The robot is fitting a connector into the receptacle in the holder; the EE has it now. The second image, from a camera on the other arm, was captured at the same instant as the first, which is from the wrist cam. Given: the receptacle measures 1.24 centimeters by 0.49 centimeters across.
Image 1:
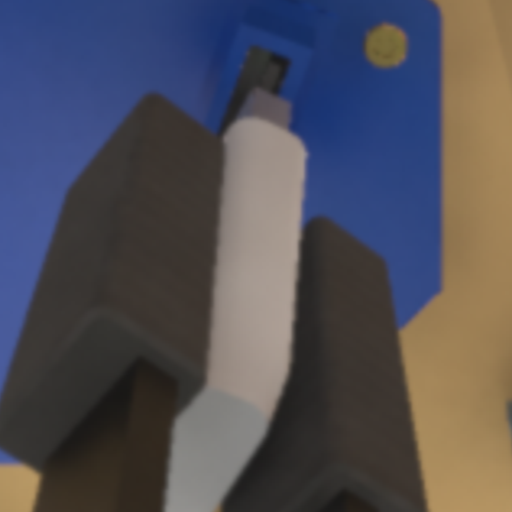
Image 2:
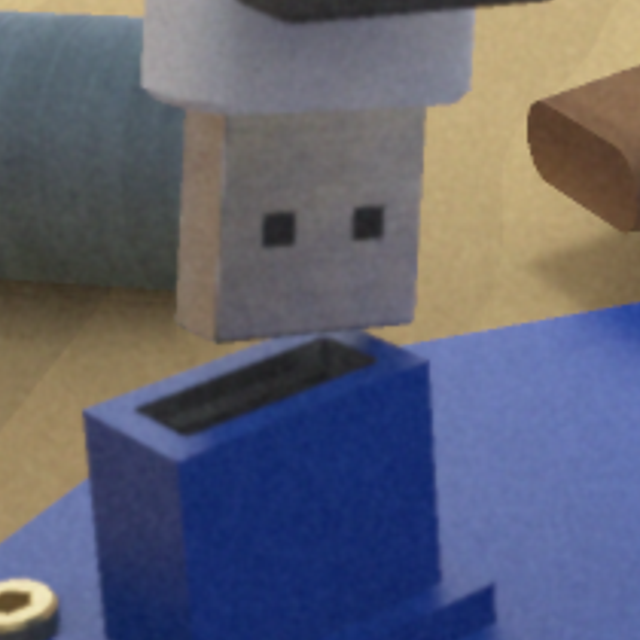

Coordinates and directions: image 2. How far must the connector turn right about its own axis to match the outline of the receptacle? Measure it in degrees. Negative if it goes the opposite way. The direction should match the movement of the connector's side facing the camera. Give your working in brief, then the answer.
Across its tip, its midline runs from (193, 335) to (394, 315)
Matched to the receptacle, that would run from (201, 338) to (386, 312)
So it's rolled about 7° left
Answer: 7
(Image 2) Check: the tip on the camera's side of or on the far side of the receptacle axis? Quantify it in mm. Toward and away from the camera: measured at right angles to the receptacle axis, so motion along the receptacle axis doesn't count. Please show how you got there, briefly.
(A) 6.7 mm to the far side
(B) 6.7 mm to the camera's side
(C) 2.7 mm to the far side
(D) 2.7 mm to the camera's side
Image 2: tip at (296, 325), receptacle at (258, 384)
Image 1: tip at (248, 138), receptacle at (251, 103)
Let g be the gap along the axis, d the offset away from image 2's camera, and s the offset to the right in image 2
s ≈ 2.2 mm
In image 2 it looks 2.9 mm out along the axis: 0.91 g + 0.42 d = 2.9
In image 1 it looks 0.8 mm across the axis (right is positive): 0.79 d - 0.61 s = 0.8
Solving: g = 1.9 mm, d = 2.7 mm
Answer: C
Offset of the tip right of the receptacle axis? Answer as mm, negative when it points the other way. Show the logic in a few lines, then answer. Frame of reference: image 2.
Tip at (296, 325), receptacle at (258, 384)
Gap along the axis ≈ 1.9 mm
Pushed straight in, it lands at (298, 359)
Its miss has a component of 42.1 px right
Scale that way ≈ 19.44 px/mm
Offset = 42.1 / 19.44 = 2.2 mm
Answer: 2.2
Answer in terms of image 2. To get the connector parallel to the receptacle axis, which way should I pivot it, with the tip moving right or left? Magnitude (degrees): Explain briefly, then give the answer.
Tip at (296, 325)
10 mm back along its center line: (306, 136)
If it were straight, that would be at (283, 145)
The difference has a component of 23.9 px right
At about 19.58 px/mm, that's 23.9 / 19.58 = 1.2 mm
Its back end leans asin(1.2 / 10) = 7° that way, so its tip points left
Answer: 7° right
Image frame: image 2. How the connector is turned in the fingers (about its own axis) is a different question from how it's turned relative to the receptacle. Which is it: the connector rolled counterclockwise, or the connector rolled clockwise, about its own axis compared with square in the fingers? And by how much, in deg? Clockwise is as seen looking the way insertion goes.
12° counterclockwise
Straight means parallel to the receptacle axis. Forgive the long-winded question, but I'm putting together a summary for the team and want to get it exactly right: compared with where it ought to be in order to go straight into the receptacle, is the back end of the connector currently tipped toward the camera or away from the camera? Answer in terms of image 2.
Away
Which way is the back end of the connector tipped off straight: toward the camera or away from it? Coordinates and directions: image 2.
The back end is tipped away from the camera.
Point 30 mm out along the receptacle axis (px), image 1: (227, 181)
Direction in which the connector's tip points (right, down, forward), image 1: [0.02, -0.44, 0.90]
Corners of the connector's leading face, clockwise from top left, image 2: (173, 325), (372, 306), (416, 324), (214, 345)
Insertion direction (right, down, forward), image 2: [0.03, 0.96, 0.29]
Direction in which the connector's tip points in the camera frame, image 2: [-0.06, 0.99, 0.11]
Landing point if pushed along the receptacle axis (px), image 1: (249, 134)
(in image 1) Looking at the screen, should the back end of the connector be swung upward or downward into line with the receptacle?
upward
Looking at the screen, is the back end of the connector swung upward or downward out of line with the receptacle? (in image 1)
downward
